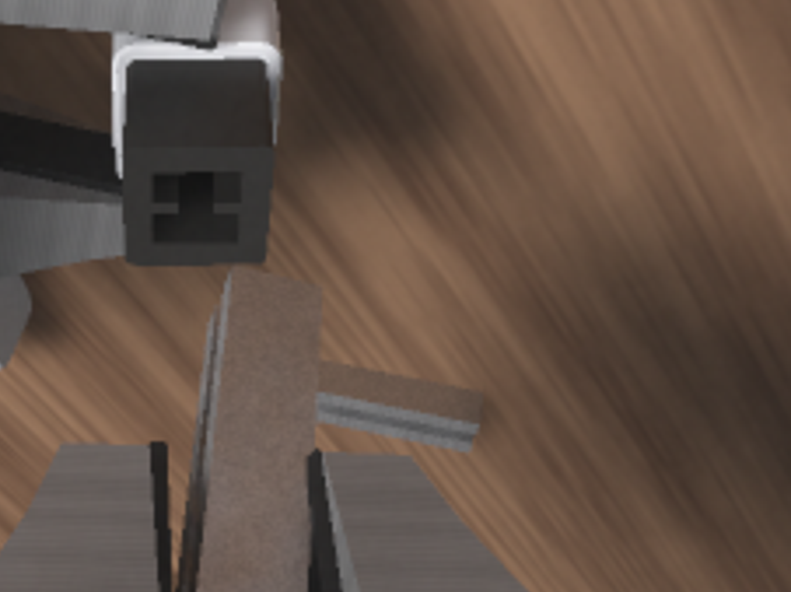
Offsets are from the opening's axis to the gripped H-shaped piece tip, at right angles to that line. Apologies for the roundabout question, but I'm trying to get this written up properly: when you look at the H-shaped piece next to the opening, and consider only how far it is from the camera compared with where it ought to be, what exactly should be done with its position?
Move it farther from the camera
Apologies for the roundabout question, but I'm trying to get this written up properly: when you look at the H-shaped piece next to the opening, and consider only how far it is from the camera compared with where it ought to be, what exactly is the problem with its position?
It's too close to the camera
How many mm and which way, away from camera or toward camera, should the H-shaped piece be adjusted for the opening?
5.9 mm away from the camera.
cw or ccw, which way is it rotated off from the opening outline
cw
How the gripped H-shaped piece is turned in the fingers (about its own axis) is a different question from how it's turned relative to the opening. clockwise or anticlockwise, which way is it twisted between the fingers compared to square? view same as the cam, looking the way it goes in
clockwise
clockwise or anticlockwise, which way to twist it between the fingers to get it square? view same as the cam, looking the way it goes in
anticlockwise
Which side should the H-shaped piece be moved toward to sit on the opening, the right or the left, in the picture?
left
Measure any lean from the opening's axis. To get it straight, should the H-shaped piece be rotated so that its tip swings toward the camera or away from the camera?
Away from the camera
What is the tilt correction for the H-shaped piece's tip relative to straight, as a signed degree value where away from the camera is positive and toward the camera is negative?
+4°
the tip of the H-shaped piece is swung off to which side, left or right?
right
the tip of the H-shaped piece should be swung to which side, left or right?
left
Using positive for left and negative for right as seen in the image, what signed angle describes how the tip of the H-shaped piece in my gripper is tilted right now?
-6°
